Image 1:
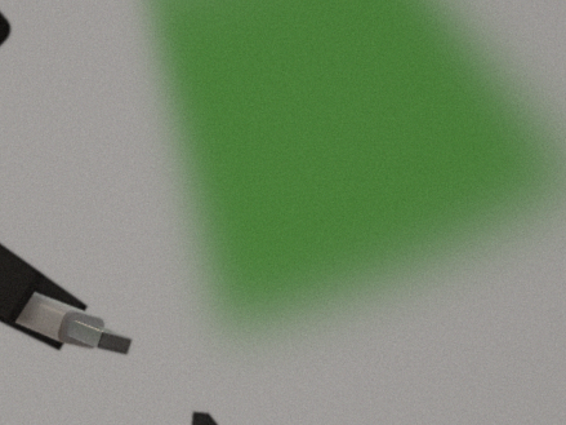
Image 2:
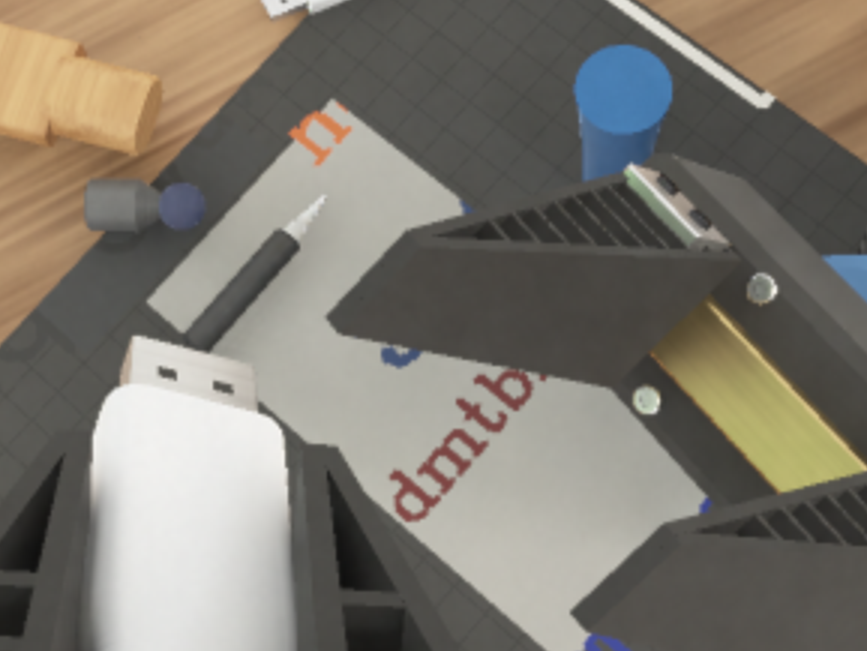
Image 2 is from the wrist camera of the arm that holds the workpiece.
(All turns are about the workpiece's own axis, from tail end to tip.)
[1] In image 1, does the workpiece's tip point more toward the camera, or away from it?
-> Toward

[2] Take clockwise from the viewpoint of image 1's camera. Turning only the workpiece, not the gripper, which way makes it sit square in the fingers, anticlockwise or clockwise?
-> Clockwise
